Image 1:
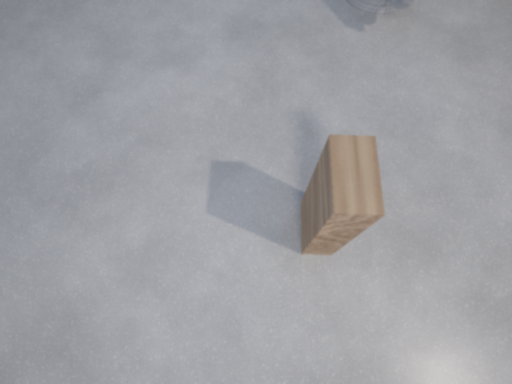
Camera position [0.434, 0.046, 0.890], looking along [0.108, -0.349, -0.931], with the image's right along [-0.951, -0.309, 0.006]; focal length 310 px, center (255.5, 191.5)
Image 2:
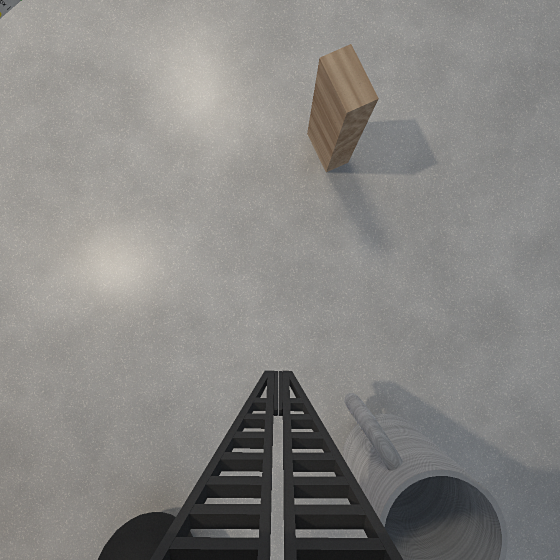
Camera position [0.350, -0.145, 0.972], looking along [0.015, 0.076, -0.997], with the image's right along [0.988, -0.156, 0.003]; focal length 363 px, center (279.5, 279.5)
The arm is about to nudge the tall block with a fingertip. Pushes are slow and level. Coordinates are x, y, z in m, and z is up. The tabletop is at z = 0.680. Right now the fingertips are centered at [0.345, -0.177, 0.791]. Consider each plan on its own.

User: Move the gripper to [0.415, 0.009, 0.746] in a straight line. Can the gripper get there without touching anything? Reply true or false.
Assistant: false

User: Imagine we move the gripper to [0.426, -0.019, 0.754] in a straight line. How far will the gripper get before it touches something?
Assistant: About 0.154 m

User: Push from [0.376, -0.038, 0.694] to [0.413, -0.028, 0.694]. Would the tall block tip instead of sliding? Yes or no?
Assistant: No

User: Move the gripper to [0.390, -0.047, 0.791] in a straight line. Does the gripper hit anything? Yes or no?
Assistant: No

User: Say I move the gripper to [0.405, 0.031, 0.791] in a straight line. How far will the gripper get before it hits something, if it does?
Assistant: All the way

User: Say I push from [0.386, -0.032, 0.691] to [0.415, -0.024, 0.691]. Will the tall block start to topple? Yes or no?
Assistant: No
